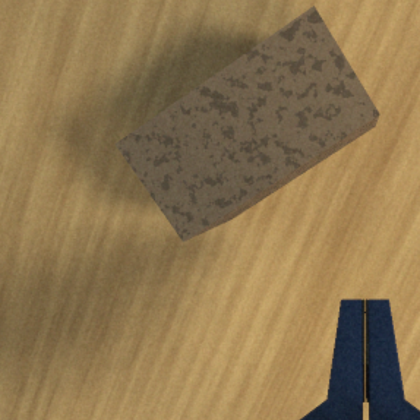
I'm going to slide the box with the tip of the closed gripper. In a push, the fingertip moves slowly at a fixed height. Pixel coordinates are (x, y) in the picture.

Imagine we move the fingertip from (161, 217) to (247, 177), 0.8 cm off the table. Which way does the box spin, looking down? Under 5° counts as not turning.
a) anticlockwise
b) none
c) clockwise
a
